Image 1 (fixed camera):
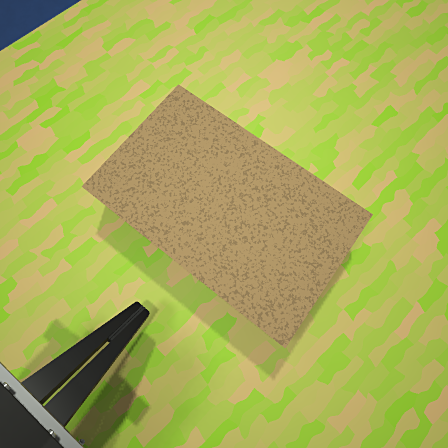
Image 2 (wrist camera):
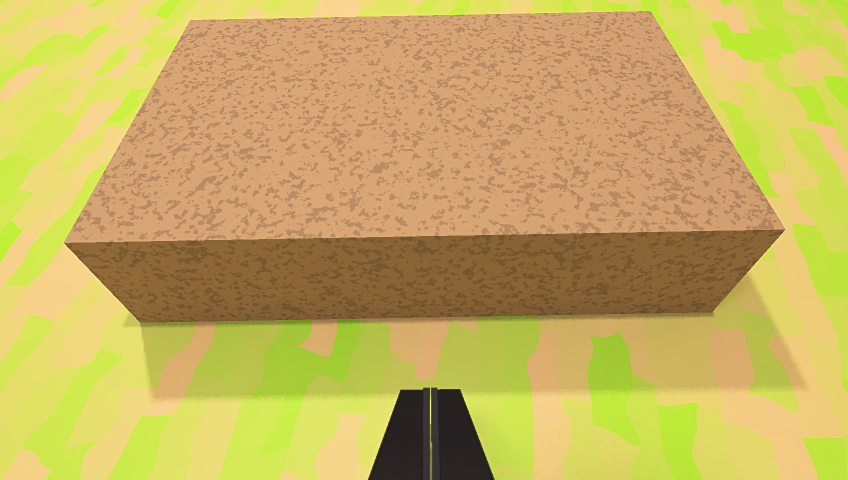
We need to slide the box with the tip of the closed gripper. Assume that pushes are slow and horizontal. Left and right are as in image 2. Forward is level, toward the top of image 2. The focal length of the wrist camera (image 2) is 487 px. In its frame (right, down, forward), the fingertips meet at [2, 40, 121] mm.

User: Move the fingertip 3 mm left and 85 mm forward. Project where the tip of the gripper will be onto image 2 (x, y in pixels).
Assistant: [420, 165]

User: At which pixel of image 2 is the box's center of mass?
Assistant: [422, 150]

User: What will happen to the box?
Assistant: It slides along with almost no turn.

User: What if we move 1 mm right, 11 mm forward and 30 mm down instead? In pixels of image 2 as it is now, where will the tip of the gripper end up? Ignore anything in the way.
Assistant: [433, 402]
